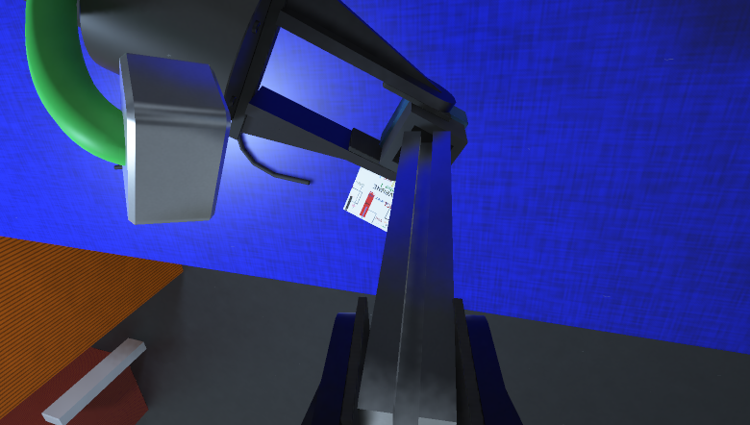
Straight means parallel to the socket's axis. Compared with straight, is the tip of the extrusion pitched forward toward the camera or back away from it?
The tip is pitched forward toward the camera.

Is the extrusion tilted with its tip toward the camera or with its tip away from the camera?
It's tilted 4° with its tip toward the camera.

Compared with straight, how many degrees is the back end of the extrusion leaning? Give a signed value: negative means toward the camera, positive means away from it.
+4°

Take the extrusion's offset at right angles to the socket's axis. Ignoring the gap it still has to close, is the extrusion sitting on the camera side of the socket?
Yes

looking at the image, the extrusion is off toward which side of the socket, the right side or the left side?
the right side

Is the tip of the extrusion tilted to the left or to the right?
The tip is tilted to the right.

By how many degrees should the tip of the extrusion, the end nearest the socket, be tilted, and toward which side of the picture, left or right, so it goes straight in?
2° to the left

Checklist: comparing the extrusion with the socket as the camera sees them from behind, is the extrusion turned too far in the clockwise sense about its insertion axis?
No

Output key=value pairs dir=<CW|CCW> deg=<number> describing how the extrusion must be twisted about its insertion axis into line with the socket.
dir=CW deg=30
